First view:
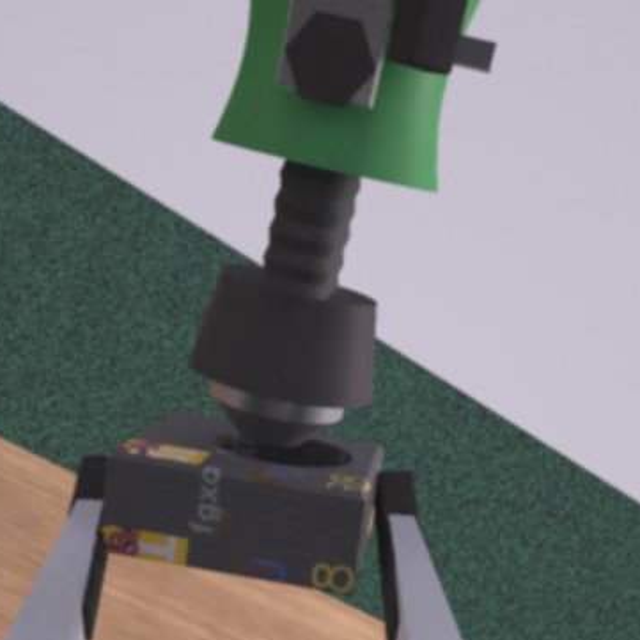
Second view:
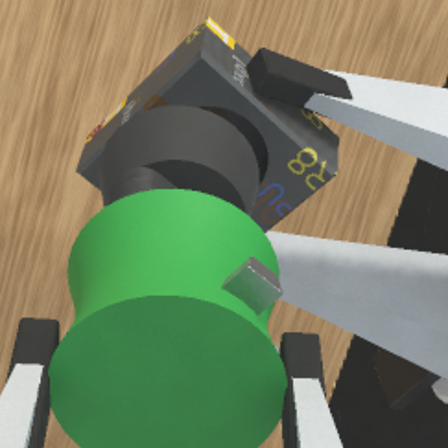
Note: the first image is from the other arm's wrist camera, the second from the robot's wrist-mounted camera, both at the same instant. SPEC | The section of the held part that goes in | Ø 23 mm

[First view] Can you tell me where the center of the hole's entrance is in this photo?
[283, 448]
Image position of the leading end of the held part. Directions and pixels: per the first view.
[268, 435]
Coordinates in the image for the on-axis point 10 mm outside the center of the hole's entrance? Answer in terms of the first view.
[291, 389]
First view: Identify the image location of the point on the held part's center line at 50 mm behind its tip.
[332, 133]
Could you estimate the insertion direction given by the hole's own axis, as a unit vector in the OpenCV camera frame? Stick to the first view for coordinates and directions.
[-0.15, 0.95, 0.27]
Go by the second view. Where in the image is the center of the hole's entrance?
[211, 157]
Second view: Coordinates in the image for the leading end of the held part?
[180, 153]
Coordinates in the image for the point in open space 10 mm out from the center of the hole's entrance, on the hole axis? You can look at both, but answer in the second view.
[207, 183]
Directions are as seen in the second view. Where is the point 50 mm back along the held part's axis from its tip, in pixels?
[173, 296]
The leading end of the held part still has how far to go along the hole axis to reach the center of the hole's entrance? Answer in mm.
0.6 mm
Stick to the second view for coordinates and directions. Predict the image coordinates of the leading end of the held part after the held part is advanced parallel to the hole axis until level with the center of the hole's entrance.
[181, 152]
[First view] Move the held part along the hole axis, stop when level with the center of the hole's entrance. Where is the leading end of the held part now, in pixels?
[268, 439]
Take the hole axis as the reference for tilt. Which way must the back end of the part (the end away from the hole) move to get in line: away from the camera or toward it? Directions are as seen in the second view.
Away from the camera
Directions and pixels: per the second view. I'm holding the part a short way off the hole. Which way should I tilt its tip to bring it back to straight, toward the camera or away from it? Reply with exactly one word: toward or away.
toward
